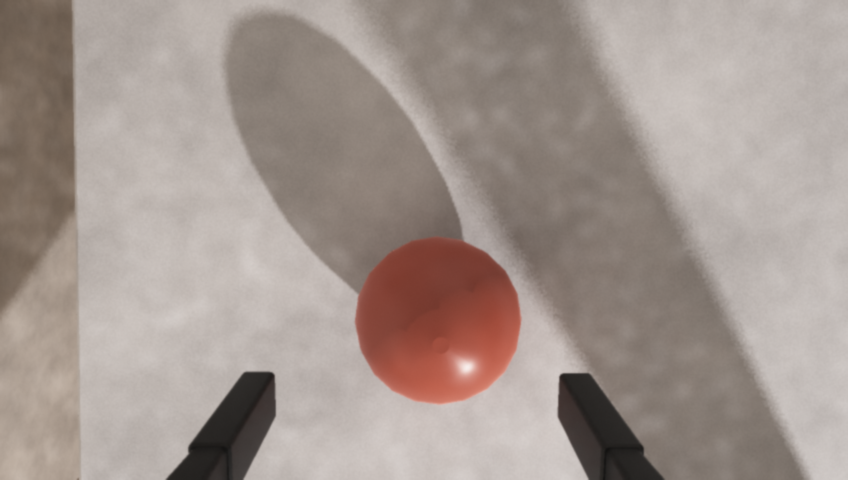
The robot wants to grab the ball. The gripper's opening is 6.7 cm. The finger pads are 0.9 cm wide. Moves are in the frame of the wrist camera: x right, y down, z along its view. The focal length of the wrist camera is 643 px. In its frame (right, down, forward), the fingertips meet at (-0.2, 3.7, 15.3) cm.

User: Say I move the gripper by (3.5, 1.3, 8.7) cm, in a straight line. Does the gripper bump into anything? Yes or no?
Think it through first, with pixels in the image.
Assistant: Path of the gripper's tip: (417, 395) to (512, 373)
Height above the table: 12.2 cm to 3.8 cm
After 7.4 cm, a finger hits the ball at (398, 362).
Answer: Yes
